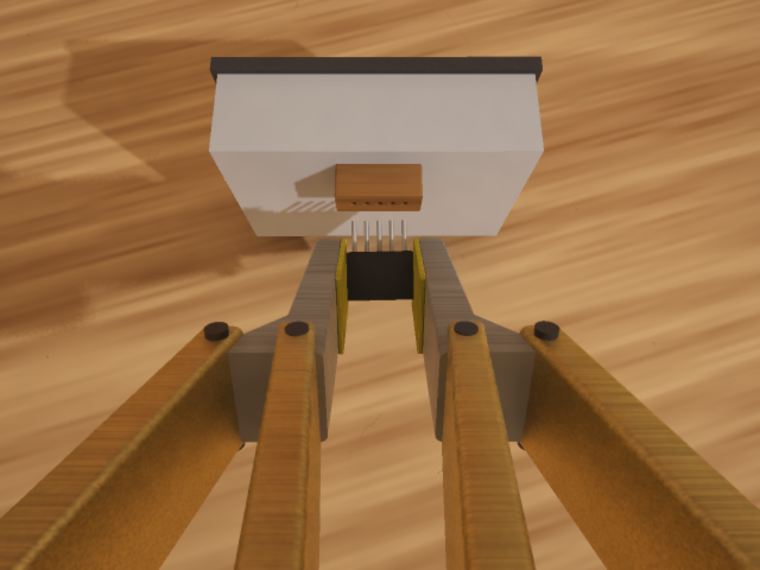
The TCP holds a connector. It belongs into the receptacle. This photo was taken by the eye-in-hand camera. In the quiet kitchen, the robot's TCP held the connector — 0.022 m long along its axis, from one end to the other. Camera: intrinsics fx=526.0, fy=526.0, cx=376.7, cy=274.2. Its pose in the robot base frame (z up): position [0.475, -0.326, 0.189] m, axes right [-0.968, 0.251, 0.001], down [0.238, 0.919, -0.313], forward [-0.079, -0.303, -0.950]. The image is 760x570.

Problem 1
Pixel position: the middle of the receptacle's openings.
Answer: [378, 203]
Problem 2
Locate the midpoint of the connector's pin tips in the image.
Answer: [378, 220]
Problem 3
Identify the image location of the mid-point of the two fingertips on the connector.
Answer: [380, 273]
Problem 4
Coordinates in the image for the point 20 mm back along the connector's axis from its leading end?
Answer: [380, 291]
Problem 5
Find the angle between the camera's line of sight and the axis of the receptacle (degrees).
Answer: 64°
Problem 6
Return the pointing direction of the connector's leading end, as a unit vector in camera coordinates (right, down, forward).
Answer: [-0.02, -1.00, -0.02]
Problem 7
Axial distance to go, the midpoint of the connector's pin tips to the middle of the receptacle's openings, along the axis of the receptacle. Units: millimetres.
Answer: 3.4 mm
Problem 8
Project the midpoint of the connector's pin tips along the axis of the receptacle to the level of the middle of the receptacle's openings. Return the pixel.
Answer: [378, 209]
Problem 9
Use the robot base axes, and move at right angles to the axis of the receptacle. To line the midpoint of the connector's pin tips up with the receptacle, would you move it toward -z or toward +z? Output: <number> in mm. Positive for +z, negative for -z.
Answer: 3.8
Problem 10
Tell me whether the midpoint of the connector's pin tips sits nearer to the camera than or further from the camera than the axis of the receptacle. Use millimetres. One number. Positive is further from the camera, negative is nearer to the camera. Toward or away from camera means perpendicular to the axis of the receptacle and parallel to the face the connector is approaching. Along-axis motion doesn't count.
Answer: 3.8
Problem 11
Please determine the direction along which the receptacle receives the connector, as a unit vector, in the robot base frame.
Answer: [-0.25, -0.97, 0.00]
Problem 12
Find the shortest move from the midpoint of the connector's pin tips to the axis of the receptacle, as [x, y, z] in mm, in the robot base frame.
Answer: [0.1, 0.0, 3.8]
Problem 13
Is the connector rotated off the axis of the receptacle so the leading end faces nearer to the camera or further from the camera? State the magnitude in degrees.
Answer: Nearer, 19°
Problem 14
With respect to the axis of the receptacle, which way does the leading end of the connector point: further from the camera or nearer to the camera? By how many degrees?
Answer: Nearer, 19°
